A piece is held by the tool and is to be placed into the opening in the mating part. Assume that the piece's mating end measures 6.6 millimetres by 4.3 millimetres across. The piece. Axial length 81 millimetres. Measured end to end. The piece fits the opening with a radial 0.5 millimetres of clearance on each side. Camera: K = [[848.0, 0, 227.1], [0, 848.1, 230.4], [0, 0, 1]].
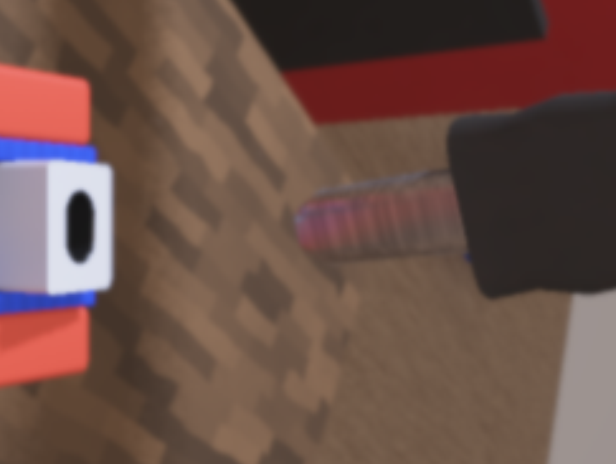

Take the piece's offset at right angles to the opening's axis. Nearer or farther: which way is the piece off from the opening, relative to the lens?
Nearer

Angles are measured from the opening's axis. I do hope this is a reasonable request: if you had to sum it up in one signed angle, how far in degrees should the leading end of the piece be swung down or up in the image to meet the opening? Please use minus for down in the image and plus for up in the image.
+6°

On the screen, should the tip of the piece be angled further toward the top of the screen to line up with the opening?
Yes

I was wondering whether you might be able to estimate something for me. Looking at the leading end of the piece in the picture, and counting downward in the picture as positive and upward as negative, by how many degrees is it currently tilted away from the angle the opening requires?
+6°

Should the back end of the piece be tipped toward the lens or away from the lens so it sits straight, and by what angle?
Away from the lens, 19°

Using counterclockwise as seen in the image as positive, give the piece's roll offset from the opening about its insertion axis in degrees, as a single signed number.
13

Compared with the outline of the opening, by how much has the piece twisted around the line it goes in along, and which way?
Anticlockwise, 13°.

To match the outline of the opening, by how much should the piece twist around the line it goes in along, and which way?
Clockwise, 13°.
